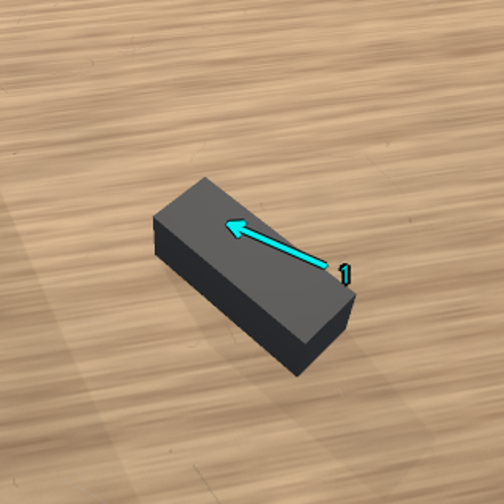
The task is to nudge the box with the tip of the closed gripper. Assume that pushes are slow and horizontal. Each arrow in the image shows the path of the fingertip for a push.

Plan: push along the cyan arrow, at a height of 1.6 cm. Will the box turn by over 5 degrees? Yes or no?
Yes

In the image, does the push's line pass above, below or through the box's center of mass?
Above it

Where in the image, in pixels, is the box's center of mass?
(249, 273)

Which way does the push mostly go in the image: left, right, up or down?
left
